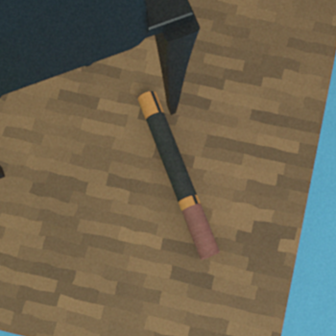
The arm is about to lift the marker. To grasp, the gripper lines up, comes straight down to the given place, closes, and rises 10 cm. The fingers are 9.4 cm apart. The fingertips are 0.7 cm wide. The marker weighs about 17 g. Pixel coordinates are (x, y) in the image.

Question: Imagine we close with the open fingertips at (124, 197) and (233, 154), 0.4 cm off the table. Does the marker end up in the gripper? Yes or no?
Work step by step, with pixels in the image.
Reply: Way in: clear.
The fingers overlap it by 1.2 cm from their tips.
Width at the pads: 1.5 cm
Once gripped, the pads press on it head-on.
Weight: about 17 g
Center of mass: (177, 173), 0.1 cm horizontally from the middle of where it's gripped
The pads can hold that.
Answer: Yes
